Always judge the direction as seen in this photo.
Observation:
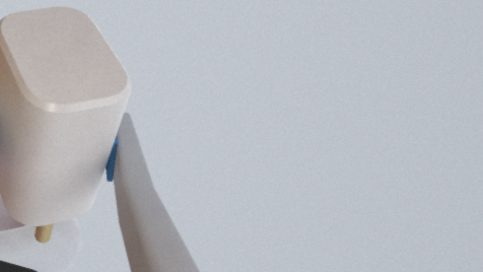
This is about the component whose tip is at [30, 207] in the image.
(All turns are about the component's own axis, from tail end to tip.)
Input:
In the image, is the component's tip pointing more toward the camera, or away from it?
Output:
away

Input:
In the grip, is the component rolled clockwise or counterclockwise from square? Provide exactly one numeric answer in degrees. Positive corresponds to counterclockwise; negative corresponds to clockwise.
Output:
+23
